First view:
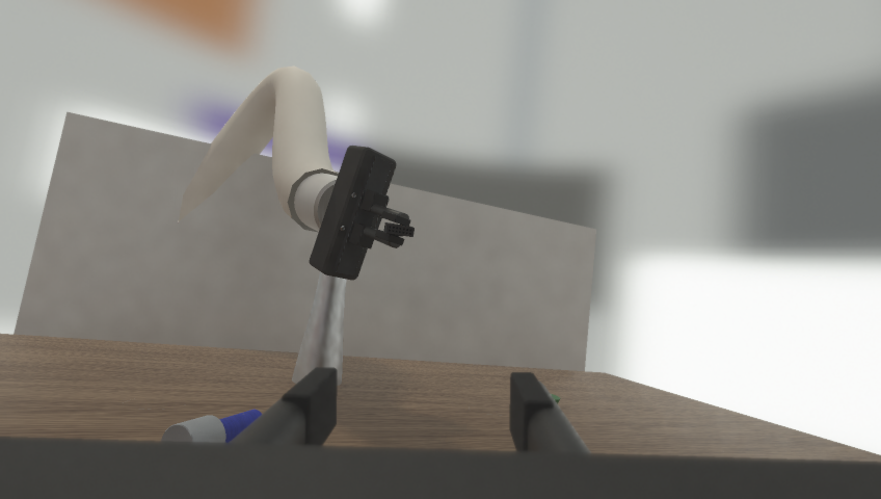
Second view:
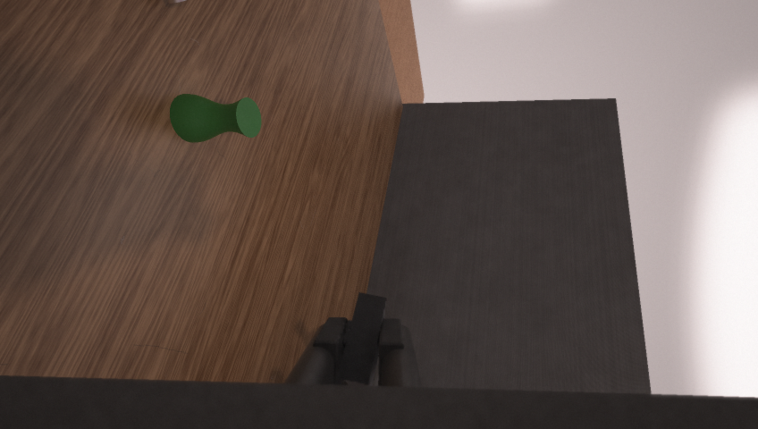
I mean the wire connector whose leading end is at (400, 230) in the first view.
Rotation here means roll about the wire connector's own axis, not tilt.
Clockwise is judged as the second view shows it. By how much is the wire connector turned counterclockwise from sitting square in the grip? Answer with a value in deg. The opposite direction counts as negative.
-11
